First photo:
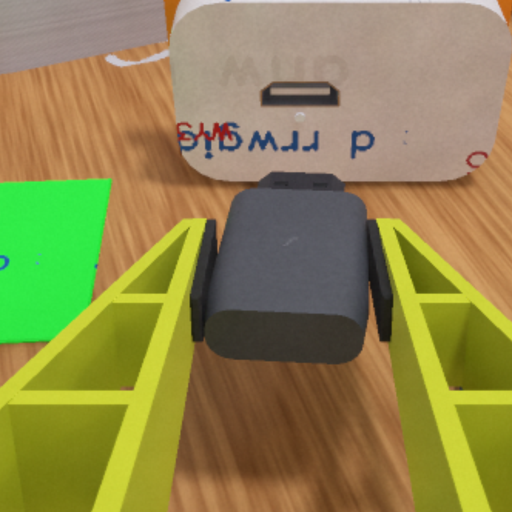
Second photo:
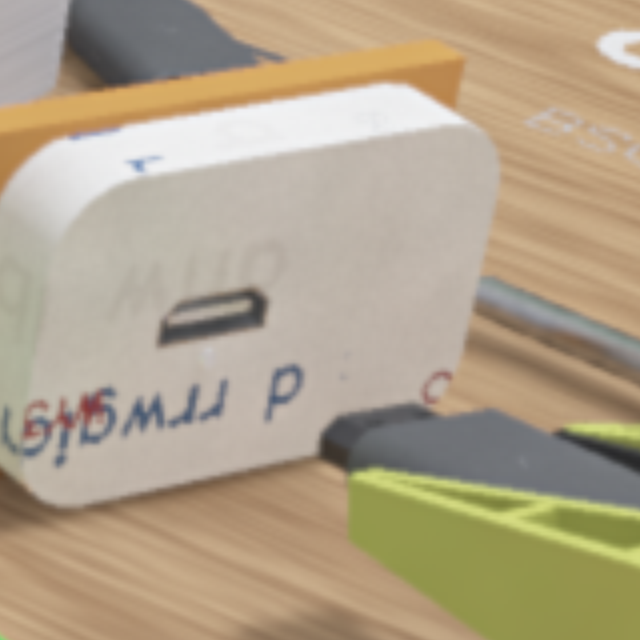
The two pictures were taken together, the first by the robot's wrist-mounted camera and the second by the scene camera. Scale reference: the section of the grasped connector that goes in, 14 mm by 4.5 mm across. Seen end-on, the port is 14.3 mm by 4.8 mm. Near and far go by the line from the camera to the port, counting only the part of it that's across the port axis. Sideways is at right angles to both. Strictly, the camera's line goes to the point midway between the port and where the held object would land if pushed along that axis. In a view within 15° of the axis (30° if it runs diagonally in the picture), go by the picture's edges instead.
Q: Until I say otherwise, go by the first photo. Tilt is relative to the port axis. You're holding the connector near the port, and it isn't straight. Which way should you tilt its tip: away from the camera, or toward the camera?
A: toward
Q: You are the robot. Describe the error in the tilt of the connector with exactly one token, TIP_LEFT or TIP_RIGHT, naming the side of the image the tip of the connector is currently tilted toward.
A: TIP_RIGHT
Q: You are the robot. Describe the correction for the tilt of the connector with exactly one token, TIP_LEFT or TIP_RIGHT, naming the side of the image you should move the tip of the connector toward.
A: TIP_LEFT
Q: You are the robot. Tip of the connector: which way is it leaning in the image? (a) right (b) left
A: a
